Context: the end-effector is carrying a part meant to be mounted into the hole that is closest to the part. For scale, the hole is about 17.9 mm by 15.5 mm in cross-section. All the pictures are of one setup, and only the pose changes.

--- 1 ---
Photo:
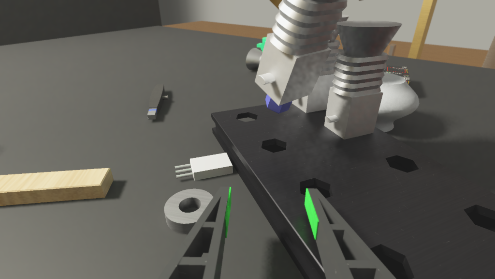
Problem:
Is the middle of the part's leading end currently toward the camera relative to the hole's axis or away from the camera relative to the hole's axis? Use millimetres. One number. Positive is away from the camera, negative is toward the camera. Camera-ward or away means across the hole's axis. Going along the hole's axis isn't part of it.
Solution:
5.4

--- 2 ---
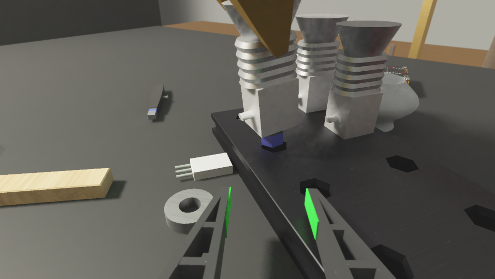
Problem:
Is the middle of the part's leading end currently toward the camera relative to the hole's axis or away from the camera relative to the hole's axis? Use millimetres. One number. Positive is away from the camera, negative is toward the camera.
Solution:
2.5

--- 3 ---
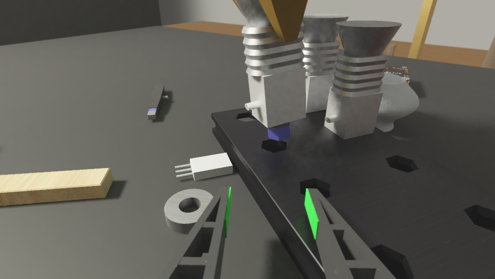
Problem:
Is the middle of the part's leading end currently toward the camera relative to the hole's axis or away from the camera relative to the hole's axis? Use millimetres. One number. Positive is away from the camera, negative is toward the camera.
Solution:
1.5

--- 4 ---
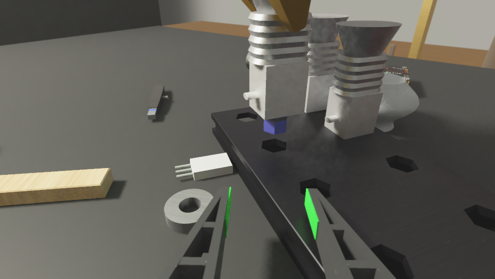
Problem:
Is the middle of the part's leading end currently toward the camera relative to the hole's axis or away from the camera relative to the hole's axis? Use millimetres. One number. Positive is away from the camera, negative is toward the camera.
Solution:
0.0

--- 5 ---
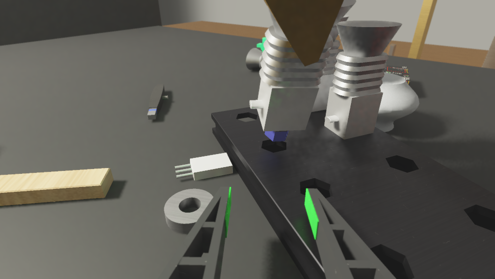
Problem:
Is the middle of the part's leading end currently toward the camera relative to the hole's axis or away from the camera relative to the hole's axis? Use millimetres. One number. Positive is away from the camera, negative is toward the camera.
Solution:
3.5

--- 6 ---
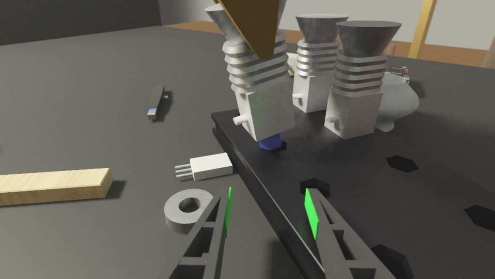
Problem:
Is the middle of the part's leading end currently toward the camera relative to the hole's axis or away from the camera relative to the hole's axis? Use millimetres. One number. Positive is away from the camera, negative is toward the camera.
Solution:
-1.0

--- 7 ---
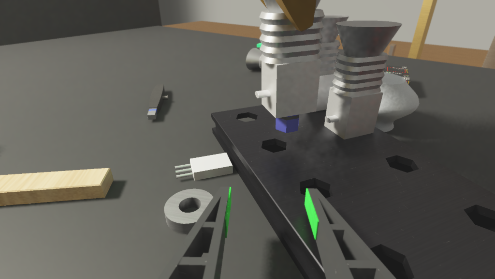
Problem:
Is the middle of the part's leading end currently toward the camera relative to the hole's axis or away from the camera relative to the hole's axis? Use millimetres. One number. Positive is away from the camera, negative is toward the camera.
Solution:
1.7

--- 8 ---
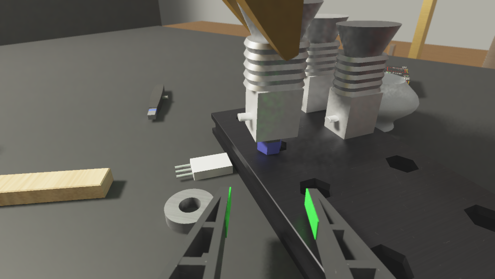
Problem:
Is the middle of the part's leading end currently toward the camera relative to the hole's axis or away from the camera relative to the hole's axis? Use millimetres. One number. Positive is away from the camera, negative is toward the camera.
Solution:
-4.9
